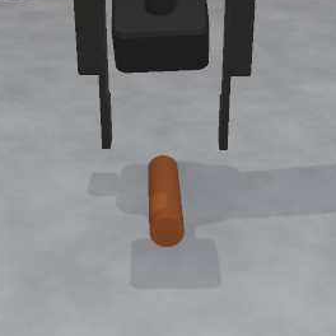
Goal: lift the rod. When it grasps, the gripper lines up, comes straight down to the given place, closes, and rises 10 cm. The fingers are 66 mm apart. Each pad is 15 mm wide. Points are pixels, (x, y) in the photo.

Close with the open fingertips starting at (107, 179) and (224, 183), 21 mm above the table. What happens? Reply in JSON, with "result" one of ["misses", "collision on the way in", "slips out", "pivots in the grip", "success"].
{"result": "misses"}
